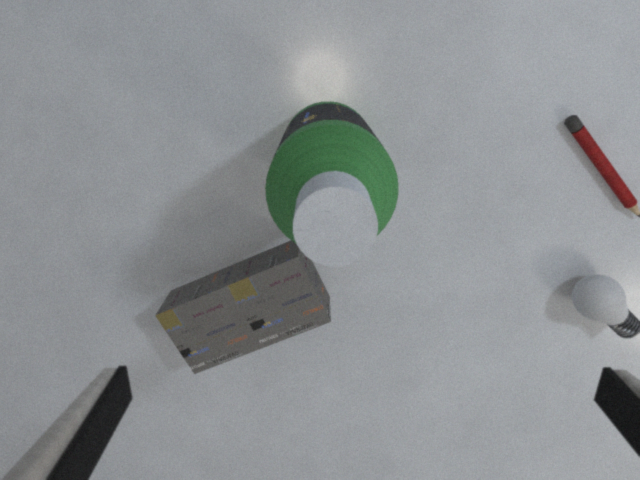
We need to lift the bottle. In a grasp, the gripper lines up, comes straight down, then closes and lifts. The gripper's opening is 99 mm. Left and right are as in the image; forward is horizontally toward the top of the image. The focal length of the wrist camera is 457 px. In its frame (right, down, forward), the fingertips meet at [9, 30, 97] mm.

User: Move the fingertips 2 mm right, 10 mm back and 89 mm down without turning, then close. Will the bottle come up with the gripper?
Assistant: No

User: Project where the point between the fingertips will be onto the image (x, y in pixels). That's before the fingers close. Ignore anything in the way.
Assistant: [347, 255]

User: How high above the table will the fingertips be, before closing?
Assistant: 114 mm

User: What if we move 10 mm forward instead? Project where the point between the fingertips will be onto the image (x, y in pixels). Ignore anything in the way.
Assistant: [366, 342]

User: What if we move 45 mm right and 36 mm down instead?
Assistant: [510, 298]
